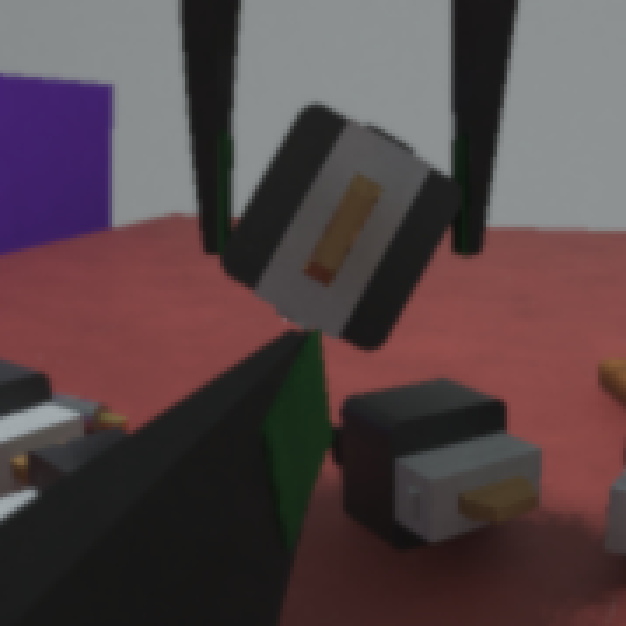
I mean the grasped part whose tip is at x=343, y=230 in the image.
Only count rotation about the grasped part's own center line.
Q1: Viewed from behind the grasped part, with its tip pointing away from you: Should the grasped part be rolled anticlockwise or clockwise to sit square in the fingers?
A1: Clockwise

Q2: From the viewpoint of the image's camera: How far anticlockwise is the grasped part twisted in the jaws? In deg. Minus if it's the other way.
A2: -29

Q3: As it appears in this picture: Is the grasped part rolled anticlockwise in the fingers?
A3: No
